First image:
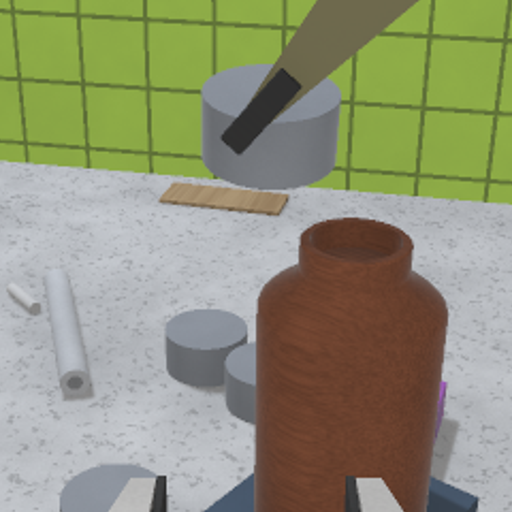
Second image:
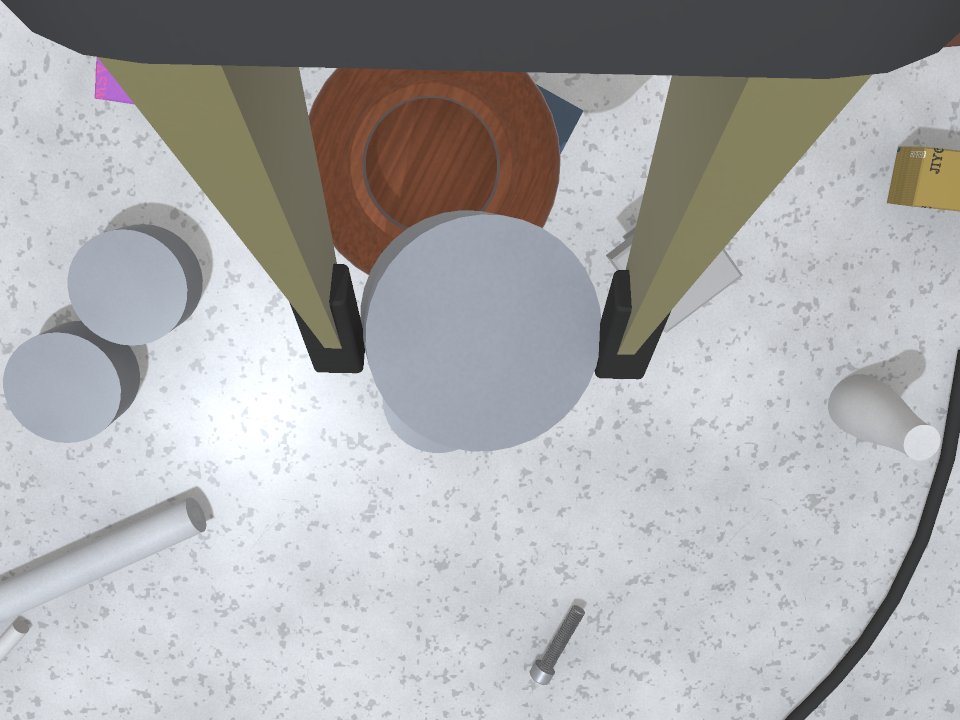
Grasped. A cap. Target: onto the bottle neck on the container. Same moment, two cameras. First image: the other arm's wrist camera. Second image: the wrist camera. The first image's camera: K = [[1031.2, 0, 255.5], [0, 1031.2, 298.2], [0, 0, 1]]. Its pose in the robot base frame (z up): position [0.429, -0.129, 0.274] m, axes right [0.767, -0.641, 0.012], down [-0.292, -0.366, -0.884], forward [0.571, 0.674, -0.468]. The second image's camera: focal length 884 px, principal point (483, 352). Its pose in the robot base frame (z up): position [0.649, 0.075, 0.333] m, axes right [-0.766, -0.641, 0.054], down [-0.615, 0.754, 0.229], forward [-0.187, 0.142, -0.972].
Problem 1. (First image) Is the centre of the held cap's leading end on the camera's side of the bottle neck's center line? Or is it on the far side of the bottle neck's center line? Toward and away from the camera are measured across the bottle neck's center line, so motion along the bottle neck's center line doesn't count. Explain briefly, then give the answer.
Leading end at (268, 157), bottle neck at (356, 239)
Gap along the axis ≈ 27.8 mm
Pushed straight on, it lands at (267, 240)
Its miss has a component of 4.3 px towards the camera
Scale that way ≈ 1.31 px/mm
Offset = 4.3 / 1.31 = 3.3 mm
Answer: Camera's side
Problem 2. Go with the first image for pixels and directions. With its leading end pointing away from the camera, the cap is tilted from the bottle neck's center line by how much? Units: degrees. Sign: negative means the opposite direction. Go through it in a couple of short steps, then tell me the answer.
Leading end at (268, 157)
10 mm back along its center line: (269, 127)
If it were straight, that would be at (269, 125)
The difference has a component of 1.4 px towards the camera
At about 1.08 px/mm, that's 1.4 / 1.08 = 1.3 mm
Its rear end leans asin(1.3 / 10) = 7° that way, so its leading end points away from the camera
Answer: 7
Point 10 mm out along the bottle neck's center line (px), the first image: (358, 210)
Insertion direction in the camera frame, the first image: [-0.01, 0.88, 0.47]
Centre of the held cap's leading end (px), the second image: (466, 317)
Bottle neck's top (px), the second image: (431, 167)
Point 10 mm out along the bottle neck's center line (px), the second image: (431, 168)
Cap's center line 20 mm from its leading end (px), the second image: (484, 334)
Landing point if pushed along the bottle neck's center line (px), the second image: (462, 293)
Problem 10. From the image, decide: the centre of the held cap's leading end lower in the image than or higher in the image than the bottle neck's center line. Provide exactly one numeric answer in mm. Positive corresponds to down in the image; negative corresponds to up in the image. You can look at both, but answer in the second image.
27.7
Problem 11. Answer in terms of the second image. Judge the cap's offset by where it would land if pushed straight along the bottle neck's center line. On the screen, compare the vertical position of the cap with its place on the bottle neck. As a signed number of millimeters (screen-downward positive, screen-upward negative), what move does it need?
-27.7 mm
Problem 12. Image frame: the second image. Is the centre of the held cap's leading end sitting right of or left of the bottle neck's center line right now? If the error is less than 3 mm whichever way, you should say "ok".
Right
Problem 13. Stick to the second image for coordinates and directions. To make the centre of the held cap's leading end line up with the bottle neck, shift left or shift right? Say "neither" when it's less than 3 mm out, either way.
Left
